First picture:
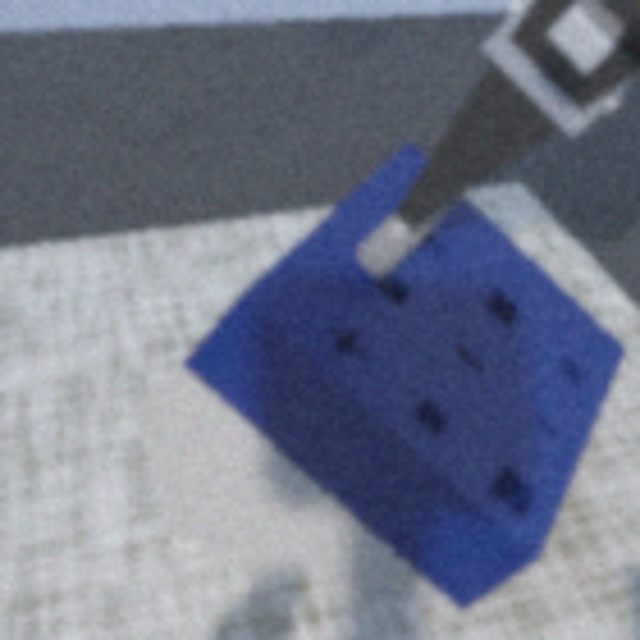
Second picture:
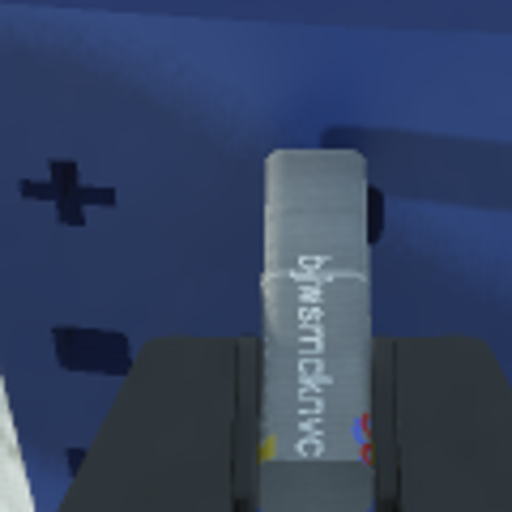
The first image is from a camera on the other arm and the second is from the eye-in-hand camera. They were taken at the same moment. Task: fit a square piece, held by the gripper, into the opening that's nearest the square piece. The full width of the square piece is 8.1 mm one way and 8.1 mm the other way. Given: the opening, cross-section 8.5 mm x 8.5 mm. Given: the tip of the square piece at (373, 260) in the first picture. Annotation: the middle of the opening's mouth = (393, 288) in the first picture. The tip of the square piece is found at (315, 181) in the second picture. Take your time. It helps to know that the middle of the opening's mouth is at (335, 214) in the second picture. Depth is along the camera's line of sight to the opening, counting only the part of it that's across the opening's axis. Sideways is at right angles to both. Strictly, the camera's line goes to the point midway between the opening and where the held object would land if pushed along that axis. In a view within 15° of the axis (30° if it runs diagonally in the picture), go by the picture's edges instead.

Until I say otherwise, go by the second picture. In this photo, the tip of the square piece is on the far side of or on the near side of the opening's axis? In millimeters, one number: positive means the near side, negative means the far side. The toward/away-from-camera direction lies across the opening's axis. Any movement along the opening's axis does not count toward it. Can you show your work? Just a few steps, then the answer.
The second picture: tip at (315, 181), opening at (335, 214)
The first picture: tip at (373, 260), opening at (393, 288)
Let g be the gap along the axis, d the offset away from the second picture's camera, and s the offset to the right in the second picture
s ≈ -2.0 mm
In the second picture it looks -2.6 mm out along the axis: 0.75 g + 0.66 d + 0.01 s = -2.6
In the first picture it looks -7.6 mm across the axis (right is positive): 1.0 d + 0.03 s = -7.6
Solving: g = 3.2 mm, d = -7.5 mm
=> +7.5
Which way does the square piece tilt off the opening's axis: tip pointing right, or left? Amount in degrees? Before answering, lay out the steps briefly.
Tip at (315, 181)
30 mm back along its center line: (315, 487)
If it were straight, that would be at (280, 481)
The difference has a component of 35.6 px right
At about 14.21 px/mm, that's 35.6 / 14.21 = 2.5 mm
Its tail end leans asin(2.5 / 30) = 5° that way, so its tip points left
=> Left, 5 degrees
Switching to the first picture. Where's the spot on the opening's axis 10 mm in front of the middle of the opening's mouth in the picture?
(417, 262)
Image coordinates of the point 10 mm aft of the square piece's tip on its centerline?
(400, 233)
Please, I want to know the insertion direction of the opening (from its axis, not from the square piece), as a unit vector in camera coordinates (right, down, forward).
[-0.62, 0.57, 0.54]
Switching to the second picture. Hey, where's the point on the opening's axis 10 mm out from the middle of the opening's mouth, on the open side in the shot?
(326, 300)
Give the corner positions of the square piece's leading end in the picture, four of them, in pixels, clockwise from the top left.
(266, 148), (366, 149), (362, 212), (266, 211)
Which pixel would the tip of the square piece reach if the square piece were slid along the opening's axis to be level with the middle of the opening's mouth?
(318, 154)
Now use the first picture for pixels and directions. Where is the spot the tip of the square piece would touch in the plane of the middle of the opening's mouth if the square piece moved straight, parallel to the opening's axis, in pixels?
(365, 268)
